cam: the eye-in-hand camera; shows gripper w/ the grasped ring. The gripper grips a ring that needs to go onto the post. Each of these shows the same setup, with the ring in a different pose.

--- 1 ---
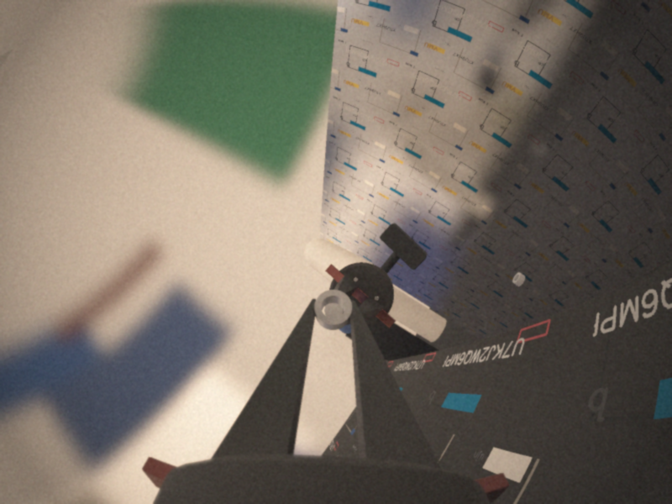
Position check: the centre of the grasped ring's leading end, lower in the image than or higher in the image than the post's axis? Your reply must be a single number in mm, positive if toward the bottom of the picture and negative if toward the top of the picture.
+5
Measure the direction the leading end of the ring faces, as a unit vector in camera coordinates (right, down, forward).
[-0.02, 0.53, 0.85]

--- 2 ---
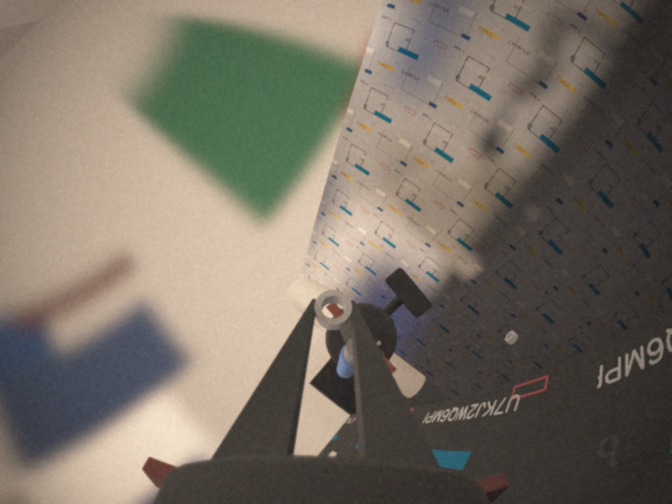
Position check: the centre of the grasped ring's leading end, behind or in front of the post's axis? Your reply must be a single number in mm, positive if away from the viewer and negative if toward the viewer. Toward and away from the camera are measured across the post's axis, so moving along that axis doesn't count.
+18
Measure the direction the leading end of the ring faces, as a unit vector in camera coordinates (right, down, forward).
[-0.03, 0.53, 0.85]

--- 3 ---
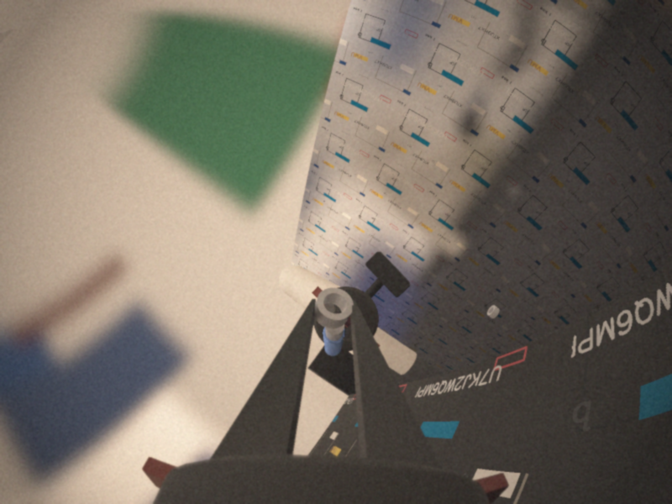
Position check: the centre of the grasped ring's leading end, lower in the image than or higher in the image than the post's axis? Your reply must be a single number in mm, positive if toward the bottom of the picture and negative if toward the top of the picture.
-2
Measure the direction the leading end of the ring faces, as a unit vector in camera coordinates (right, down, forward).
[-0.23, 0.64, 0.73]

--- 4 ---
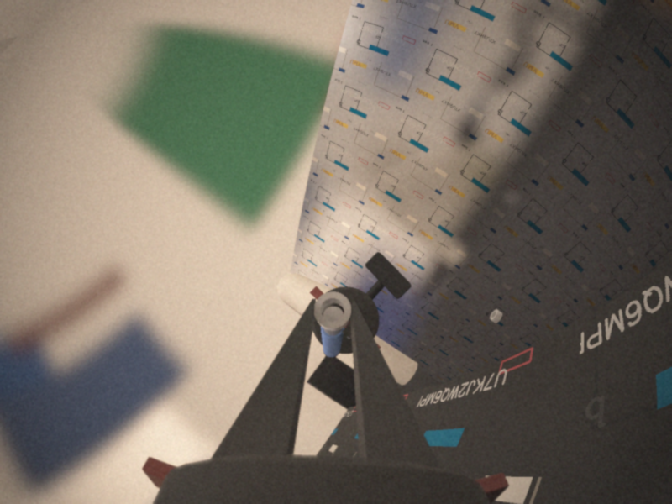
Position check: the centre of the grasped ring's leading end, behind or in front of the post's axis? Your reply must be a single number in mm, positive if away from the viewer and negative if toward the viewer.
-2
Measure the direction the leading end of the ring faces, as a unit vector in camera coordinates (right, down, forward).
[0.04, 0.40, 0.91]
